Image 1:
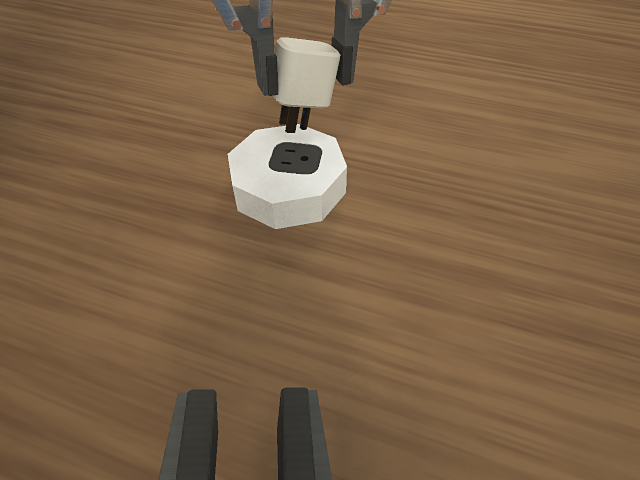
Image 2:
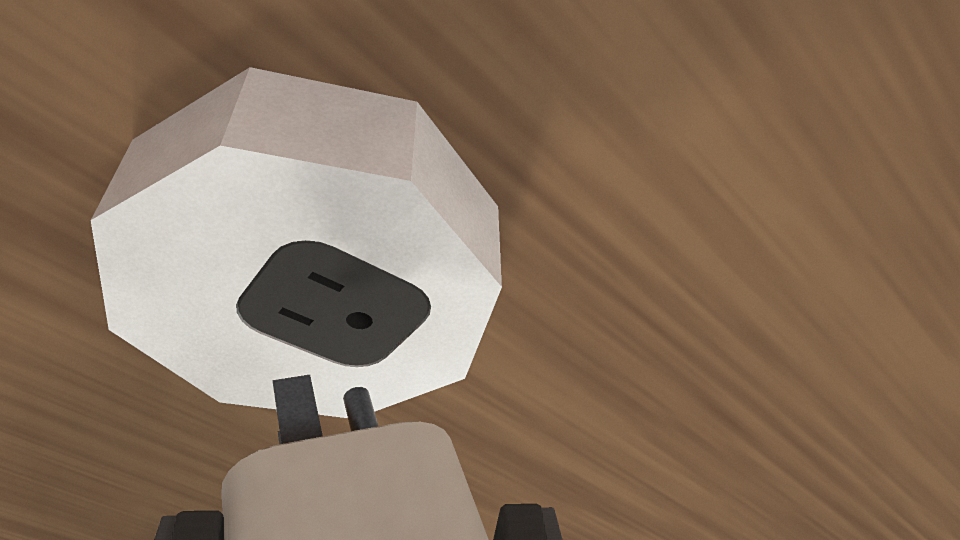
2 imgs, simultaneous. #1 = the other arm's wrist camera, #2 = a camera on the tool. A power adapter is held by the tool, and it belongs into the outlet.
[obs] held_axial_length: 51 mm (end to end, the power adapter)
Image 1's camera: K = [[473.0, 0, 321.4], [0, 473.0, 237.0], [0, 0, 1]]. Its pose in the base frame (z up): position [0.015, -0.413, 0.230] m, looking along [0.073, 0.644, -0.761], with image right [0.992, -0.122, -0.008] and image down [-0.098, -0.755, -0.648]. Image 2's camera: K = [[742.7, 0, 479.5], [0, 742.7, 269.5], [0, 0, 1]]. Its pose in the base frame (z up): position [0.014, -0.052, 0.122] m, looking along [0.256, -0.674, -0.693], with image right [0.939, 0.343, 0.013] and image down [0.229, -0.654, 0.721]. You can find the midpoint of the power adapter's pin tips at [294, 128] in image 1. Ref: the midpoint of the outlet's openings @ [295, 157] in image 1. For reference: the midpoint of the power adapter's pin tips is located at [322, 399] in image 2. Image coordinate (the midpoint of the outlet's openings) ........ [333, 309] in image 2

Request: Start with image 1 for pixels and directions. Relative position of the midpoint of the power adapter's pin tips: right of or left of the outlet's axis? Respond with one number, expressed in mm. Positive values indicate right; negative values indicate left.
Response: 0.4
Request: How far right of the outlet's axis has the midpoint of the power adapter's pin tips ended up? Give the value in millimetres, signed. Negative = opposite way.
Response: 0.4
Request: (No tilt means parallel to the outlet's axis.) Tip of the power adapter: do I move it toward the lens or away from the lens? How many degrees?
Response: Away from the lens, 14°
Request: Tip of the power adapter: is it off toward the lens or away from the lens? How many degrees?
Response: Toward the lens, 14°
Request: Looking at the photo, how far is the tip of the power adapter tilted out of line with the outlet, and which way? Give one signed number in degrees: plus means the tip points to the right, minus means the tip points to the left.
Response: -13°
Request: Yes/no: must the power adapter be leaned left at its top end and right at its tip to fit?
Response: yes
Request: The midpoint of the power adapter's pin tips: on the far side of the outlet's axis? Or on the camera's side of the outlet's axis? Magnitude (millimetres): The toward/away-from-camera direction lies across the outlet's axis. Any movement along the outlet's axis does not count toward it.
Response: far side, 1.6 mm
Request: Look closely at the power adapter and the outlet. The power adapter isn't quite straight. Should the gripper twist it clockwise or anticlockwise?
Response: clockwise
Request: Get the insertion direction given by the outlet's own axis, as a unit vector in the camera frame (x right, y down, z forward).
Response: [0.01, 0.65, 0.76]
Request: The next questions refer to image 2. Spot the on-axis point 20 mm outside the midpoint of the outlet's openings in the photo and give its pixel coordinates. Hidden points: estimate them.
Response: [320, 393]
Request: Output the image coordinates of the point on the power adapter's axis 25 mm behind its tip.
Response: [348, 516]
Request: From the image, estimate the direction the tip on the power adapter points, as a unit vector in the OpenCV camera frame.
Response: [-0.31, -0.58, 0.75]
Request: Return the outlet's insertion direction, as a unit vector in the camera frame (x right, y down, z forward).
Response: [-0.01, -0.72, 0.69]
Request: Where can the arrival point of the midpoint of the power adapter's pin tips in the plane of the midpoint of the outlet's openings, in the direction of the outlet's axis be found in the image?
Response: [337, 305]
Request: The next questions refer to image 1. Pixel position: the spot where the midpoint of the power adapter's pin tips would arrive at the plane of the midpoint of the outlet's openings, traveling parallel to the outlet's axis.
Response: [296, 156]
